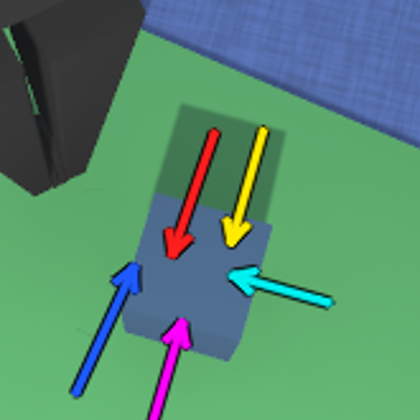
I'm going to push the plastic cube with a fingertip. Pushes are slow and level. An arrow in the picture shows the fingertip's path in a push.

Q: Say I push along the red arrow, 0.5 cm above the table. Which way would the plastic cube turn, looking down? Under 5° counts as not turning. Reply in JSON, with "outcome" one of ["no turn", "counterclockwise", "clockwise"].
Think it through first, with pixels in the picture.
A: The push goes from (214, 132) to (172, 254).
In the picture, it goes mostly down.
The center of mass is at (193, 282). Projected to the push's height, it's at (192, 291).
The push's line passes left of the center of mass.
Pushing down, left of the center of mass, turns it counterclockwise.
Answer: {"outcome": "counterclockwise"}
